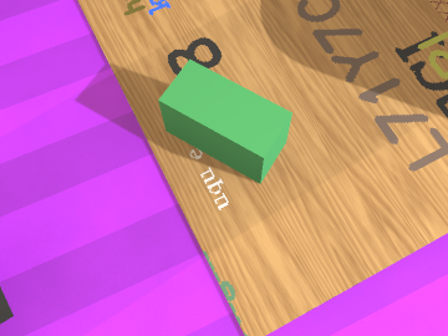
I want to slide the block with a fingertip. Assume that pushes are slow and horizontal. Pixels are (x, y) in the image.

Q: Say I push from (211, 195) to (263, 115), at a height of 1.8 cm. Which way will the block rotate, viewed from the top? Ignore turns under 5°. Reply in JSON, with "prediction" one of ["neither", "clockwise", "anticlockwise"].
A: {"prediction": "anticlockwise"}
